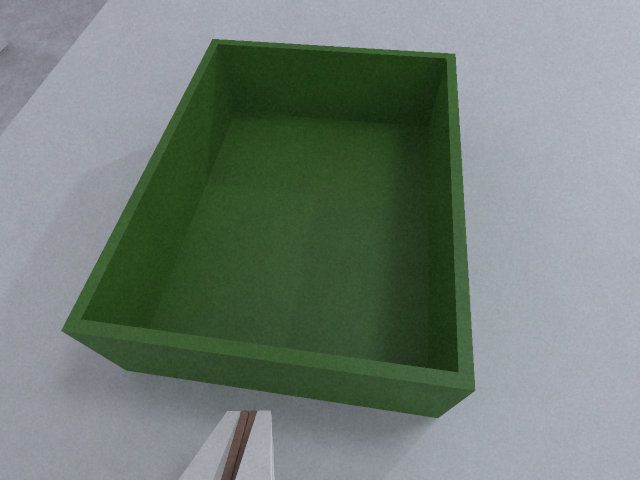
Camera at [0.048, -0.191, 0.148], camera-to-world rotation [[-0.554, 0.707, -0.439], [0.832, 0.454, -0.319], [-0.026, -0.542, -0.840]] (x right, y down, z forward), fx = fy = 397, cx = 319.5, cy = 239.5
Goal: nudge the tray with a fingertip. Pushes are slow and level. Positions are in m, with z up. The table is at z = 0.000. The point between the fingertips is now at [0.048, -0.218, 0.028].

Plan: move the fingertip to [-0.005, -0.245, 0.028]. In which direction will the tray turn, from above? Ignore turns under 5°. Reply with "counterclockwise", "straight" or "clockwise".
straight

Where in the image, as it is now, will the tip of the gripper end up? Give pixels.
[285, 248]
